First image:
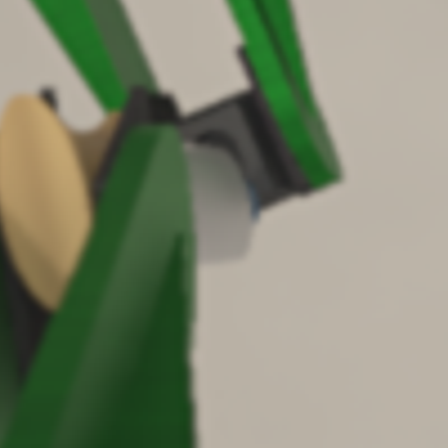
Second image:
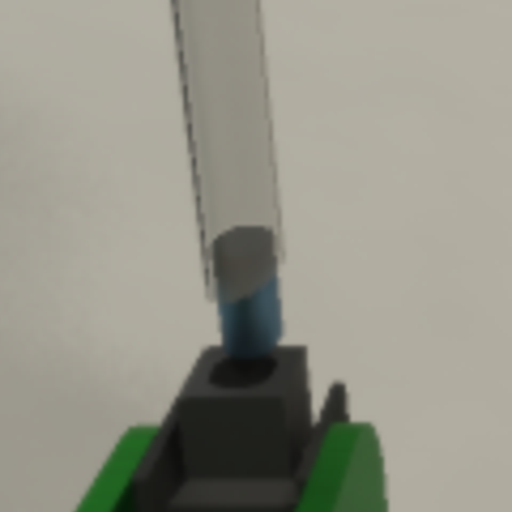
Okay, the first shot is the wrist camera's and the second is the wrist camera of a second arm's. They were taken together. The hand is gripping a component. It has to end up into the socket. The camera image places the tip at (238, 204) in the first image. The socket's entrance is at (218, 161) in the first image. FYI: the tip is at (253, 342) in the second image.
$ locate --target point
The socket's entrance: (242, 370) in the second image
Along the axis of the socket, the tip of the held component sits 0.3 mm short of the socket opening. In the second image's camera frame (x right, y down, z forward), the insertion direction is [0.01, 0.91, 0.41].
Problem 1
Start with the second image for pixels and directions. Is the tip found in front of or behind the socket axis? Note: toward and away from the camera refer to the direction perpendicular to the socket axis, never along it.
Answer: Behind
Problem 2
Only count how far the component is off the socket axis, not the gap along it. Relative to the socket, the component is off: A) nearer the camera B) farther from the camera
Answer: B
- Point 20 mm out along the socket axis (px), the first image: (187, 166)
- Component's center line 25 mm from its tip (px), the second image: (223, 62)
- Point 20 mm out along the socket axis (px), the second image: (216, 139)
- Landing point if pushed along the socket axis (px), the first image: (238, 204)
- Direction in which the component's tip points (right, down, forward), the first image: [0.01, 0.06, 1.00]
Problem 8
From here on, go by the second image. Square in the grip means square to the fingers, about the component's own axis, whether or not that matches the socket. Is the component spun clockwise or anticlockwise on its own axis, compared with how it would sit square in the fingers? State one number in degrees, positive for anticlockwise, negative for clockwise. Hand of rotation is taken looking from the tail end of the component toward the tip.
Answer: 10.9
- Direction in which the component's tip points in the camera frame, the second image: [-0.01, 0.89, 0.46]
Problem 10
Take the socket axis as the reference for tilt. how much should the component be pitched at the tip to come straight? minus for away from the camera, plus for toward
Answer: +3.6°
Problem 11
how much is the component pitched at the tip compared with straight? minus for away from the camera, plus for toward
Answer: -3.6°
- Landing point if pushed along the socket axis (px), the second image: (254, 346)
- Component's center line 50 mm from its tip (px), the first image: (130, 203)
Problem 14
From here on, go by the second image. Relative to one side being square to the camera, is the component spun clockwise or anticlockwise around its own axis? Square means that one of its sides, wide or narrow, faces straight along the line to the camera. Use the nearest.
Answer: Clockwise
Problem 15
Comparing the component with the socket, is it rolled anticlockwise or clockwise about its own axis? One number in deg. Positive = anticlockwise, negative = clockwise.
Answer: -10.8
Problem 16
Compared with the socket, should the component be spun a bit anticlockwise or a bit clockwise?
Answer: anticlockwise
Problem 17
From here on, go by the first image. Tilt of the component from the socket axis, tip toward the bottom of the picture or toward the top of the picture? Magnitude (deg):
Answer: Down, 2.8 degrees
